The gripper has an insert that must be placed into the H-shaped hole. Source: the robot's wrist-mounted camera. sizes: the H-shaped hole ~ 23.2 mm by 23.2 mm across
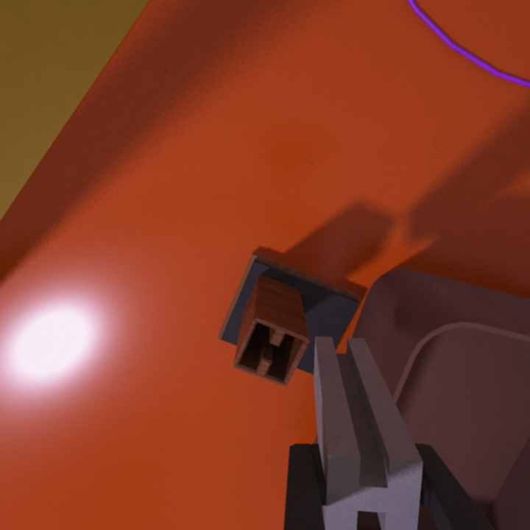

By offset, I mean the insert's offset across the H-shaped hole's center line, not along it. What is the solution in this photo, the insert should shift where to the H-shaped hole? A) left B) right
A
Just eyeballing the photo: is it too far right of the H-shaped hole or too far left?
It's too far right.
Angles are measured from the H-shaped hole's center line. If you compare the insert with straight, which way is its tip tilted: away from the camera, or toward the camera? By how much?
Away from the camera, 8 degrees
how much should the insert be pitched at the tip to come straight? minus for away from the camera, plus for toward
+8°
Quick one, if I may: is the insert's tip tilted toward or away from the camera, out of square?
Away
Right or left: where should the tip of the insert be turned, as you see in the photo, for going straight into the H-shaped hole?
left
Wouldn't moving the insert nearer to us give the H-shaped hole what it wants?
Yes
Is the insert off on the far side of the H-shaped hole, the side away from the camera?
Yes
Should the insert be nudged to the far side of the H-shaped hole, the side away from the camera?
No
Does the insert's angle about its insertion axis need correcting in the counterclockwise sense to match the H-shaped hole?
No.
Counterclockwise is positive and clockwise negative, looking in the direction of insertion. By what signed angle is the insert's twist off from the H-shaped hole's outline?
+22°
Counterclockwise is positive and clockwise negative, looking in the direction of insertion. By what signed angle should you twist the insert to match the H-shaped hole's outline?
-22°
